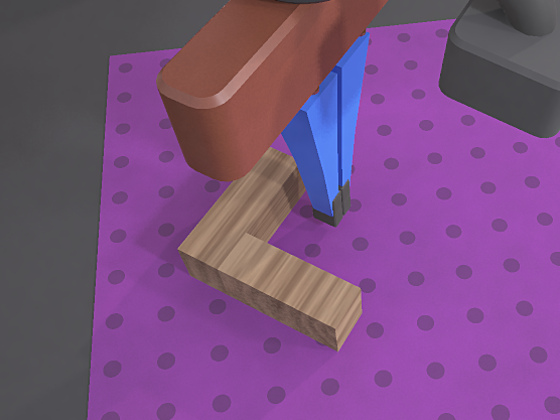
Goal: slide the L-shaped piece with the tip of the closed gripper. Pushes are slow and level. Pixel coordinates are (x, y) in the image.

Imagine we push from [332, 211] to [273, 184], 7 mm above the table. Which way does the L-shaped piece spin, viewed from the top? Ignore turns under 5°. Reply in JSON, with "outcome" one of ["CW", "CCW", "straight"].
{"outcome": "CCW"}
